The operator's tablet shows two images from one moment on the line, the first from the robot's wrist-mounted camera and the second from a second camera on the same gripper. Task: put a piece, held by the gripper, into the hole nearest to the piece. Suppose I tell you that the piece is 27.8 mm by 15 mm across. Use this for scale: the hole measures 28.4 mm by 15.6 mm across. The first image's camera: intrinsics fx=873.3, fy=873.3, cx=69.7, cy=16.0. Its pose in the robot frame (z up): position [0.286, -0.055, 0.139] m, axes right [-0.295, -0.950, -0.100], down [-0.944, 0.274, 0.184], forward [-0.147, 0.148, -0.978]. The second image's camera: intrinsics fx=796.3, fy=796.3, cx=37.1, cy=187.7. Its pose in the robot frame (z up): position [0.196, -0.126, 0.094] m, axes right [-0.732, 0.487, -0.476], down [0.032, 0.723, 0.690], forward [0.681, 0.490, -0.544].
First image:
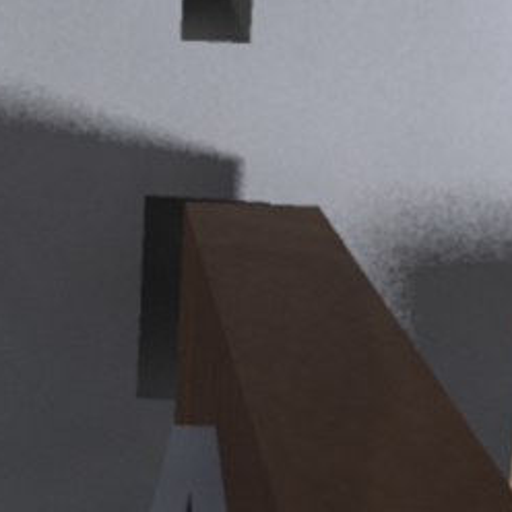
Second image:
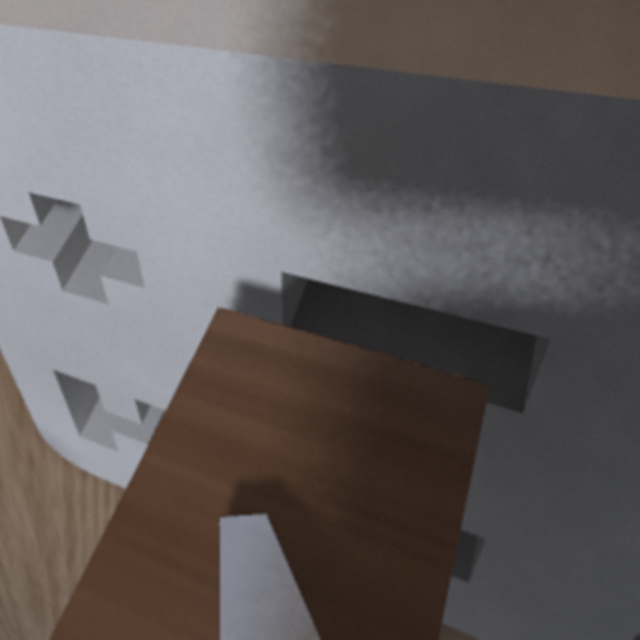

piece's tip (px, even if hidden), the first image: (243, 314)
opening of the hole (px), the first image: (201, 303)
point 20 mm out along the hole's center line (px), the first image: (210, 398)
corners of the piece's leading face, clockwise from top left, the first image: (190, 206), (309, 209), (293, 417), (180, 414)
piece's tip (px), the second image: (341, 379)
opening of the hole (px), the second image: (400, 341)
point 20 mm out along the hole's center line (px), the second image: (357, 489)
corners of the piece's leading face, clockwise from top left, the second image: (227, 308), (481, 381), (461, 454), (231, 378)
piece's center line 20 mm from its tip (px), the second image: (286, 536)
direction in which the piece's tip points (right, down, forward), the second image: [0.50, -0.62, 0.60]
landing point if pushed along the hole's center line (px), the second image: (363, 311)
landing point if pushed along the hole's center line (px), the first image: (235, 273)

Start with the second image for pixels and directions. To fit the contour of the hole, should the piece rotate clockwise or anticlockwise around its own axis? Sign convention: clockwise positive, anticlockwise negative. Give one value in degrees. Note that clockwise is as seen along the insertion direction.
0.0

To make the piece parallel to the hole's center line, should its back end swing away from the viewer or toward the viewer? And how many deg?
away, 5.2°

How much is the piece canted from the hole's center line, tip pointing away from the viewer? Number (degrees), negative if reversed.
5.2

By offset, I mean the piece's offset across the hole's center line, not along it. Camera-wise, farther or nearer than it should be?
Nearer

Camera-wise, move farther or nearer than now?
Farther
